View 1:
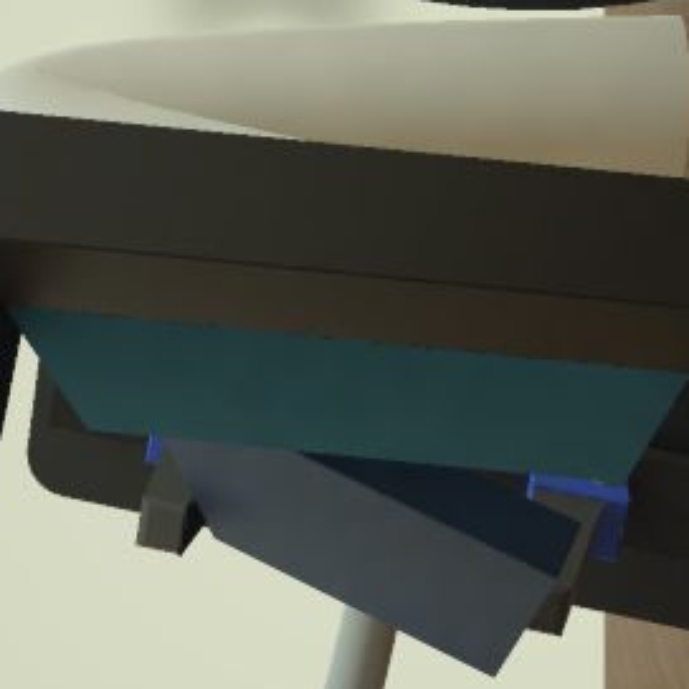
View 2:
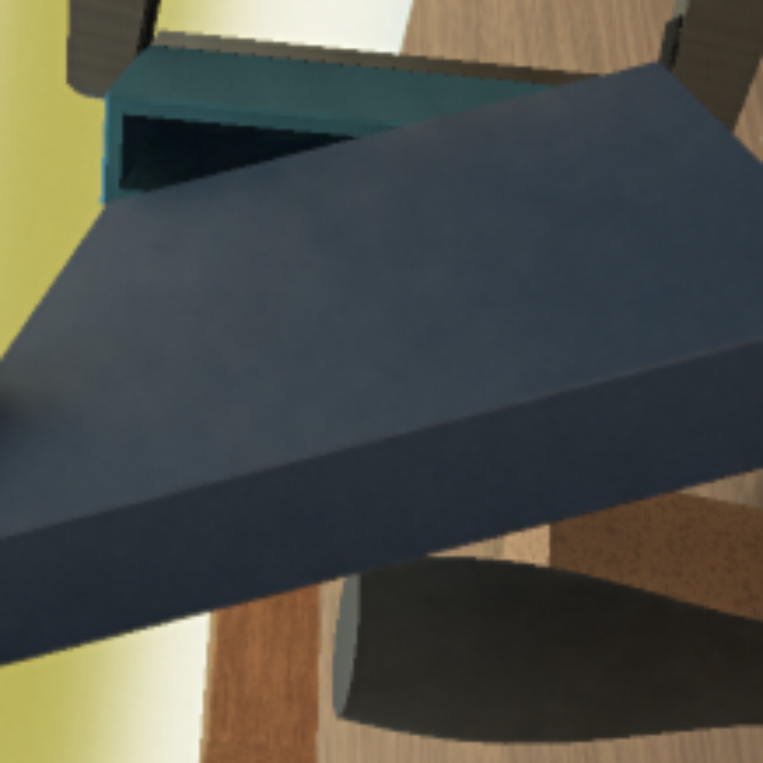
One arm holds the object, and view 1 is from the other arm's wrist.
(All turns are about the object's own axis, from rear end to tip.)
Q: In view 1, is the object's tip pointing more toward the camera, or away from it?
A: Toward

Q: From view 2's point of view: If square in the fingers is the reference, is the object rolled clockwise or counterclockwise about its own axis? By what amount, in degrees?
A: Counterclockwise, 13.9 deg
